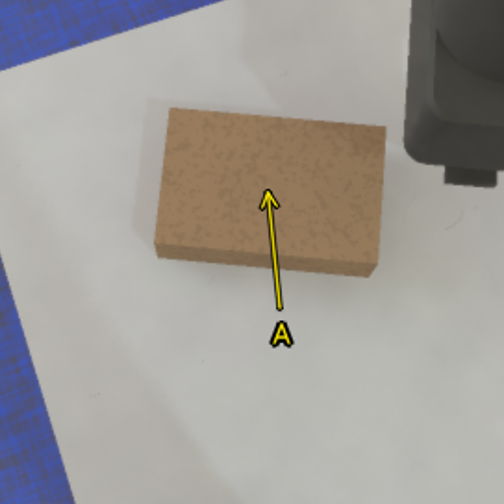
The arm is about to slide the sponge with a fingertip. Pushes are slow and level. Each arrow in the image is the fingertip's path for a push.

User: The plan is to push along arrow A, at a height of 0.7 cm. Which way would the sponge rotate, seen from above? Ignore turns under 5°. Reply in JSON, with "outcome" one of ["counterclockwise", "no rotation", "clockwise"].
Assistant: {"outcome": "no rotation"}
